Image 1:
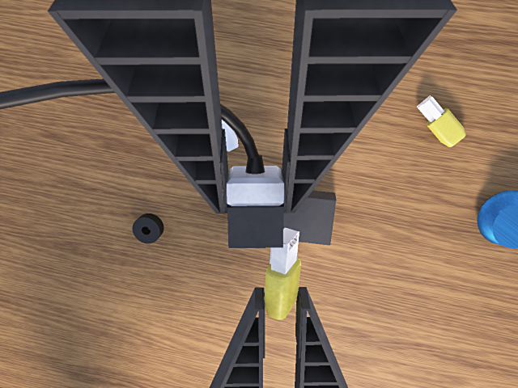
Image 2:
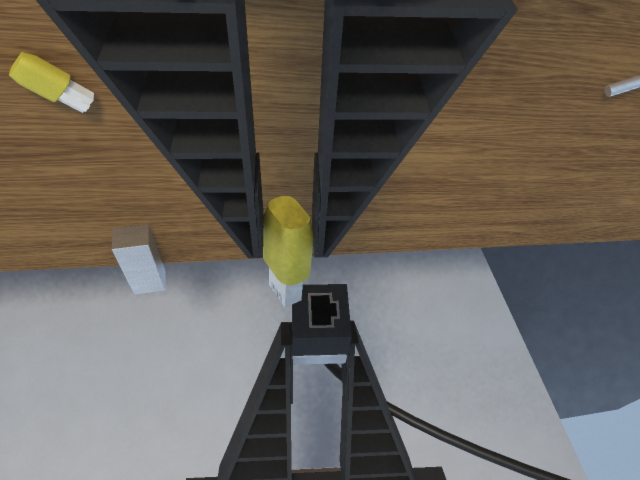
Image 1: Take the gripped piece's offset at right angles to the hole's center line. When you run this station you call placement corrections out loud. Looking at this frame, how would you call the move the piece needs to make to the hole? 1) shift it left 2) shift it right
1

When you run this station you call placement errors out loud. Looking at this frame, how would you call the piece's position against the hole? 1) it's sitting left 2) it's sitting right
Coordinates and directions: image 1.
2

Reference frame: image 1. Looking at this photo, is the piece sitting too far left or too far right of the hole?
It's sitting too far right.

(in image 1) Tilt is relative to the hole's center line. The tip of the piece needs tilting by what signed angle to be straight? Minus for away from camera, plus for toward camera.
-9°

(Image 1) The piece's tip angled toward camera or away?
toward

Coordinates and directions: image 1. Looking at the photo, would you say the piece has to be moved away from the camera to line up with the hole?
No

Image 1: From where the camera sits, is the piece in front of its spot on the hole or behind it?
behind

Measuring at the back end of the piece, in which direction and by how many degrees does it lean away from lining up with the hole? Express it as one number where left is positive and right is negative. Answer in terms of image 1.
+3°

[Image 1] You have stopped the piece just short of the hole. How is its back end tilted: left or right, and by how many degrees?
Left, 3°
